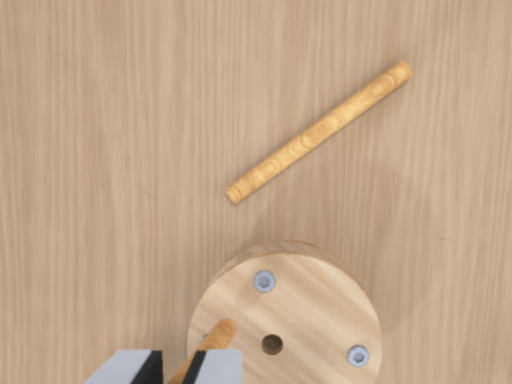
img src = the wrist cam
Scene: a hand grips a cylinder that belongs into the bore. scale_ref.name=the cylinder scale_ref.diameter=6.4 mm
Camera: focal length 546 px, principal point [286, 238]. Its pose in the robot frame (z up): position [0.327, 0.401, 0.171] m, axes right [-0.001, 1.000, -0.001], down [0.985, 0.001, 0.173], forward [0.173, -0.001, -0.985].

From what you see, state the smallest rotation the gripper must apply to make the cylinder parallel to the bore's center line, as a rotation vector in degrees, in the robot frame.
[-3, 7, 0]
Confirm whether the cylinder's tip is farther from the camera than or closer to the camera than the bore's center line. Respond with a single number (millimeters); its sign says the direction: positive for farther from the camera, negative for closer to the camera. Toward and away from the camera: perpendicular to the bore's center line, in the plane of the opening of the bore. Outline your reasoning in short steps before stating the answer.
Leading end at [226, 328], bore at [272, 344]
Gap along the axis ≈ 5.3 mm
Pushed straight in, it lands at [228, 322]
Its miss has a component of 13.6 px closer to the camera
Scale that way ≈ 3.01 px/mm
Offset = 13.6 / 3.01 = 4.5 mm
=> -4.5
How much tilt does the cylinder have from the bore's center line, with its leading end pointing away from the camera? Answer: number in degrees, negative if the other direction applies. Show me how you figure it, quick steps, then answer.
Leading end at [226, 328]
20 mm back along its center line: [214, 344]
If it were straight, that would be at [218, 353]
The difference has a component of 7.7 px closer to the camera
At about 3.51 px/mm, that's 7.7 / 3.51 = 2.2 mm
Its rear end leans asin(2.2 / 20) = 6° that way, so its leading end points farther from the camera
=> 6
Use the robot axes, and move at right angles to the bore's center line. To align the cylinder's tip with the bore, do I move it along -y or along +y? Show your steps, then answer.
Move right ≈ 15.0 mm, along [0.19, 0.98, 0.00]
Move farther from the camera ≈ 4.5 mm, along [0.98, -0.19, 0.00]
y: 15.0 × 0.98 + 4.5 × -0.19 = 13.8 mm
=> +y
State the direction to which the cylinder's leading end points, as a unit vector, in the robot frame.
[0.12, 0.04, -0.99]
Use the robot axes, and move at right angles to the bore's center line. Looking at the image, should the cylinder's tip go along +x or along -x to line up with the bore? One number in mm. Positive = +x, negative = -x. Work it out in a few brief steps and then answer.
Move right ≈ 15.0 mm, along [0.19, 0.98, 0.00]
Move farther from the camera ≈ 4.5 mm, along [0.98, -0.19, 0.00]
x: 15.0 × 0.19 + 4.5 × 0.98 = 7.3 mm
=> 7.3
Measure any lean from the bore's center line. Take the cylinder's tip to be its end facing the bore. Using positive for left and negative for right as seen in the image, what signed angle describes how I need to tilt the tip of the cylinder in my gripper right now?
4°
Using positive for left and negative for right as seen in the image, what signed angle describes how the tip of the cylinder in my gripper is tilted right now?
-4°
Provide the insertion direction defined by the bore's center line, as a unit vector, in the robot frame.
[0.00, 0.00, -1.00]
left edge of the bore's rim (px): [261, 342]
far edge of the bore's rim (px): [270, 355]
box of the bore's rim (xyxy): [261, 334, 283, 355]
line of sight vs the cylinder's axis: 15°
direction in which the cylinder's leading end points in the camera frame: [0.05, -0.05, 1.00]
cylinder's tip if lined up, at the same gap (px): [271, 351]
